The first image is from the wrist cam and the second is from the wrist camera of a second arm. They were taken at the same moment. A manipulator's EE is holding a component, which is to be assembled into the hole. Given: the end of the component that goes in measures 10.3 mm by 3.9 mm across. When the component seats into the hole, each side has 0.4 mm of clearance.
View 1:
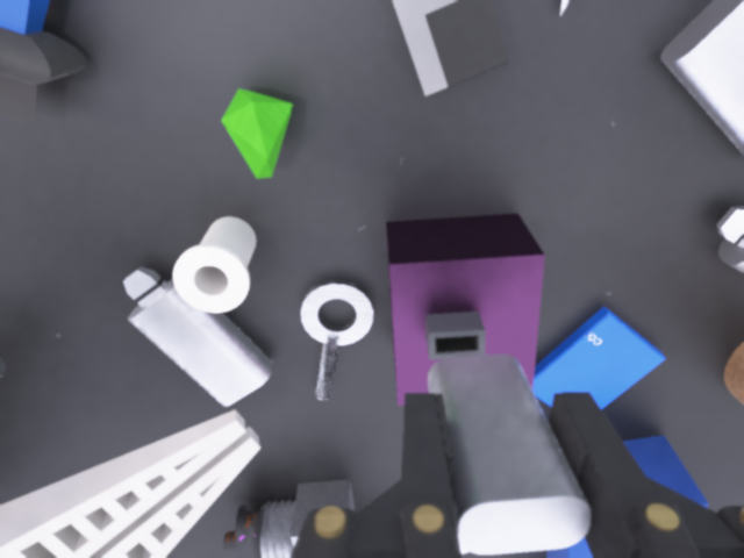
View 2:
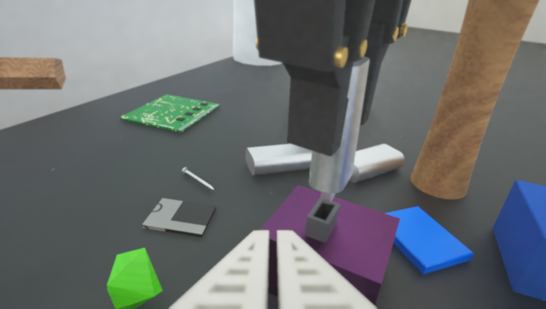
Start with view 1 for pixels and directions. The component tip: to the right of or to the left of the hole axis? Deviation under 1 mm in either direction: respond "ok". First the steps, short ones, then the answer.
Tip at [466, 355], hole at [457, 345]
Gap along the axis ≈ 4.1 mm
Pushed straight in, it lands at [464, 346]
Its miss has a component of 6.7 px to the right
Scale that way ≈ 3.73 px/mm
Offset = 6.7 / 3.73 = 1.8 mm
Final answer: Right
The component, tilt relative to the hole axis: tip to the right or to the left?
Left
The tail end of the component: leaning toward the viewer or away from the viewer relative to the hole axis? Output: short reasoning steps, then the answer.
Tip at [466, 355]
50 mm back along its center line: [518, 506]
If it were straight, that would be at [510, 517]
The difference has a component of 8.4 px toward the viewer
At about 3.63 px/mm, that's 8.4 / 3.63 = 2.3 mm
Its tail end leans asin(2.3 / 50) = 3° that way, so its tip points away from the viewer
Final answer: Toward
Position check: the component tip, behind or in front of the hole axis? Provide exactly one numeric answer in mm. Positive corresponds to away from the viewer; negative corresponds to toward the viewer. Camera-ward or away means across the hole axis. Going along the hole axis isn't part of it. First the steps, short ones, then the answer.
View 1: tip at [466, 355], hole at [457, 345]
View 2: tip at [328, 199], hole at [324, 210]
Let g be the gap along the axis, d the offset away from view 1's camera, and s the offset to the right in view 1
s ≈ 1.8 mm
In view 1 it looks 3.2 mm out along the axis: 0.59 g + 0.81 d - 0.01 s = 3.2
In view 2 it looks 4.4 mm out along the axis: 0.81 g - 0.01 d + 0.59 s = 4.4
Solving: g = 4.1 mm, d = 1.0 mm
Final answer: 1.0
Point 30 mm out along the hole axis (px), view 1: [476, 423]
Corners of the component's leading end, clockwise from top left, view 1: [454, 352], [479, 350], [479, 358], [454, 360]
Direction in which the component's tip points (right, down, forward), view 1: [-0.03, -0.43, 0.90]
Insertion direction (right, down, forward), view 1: [-0.01, -0.48, 0.88]
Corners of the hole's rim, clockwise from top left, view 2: [323, 201], [334, 204], [325, 219], [313, 215]
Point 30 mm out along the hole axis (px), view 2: [335, 142]
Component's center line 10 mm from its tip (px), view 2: [331, 177]
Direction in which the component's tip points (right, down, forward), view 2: [-0.03, 0.90, 0.43]
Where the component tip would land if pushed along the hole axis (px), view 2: [327, 208]
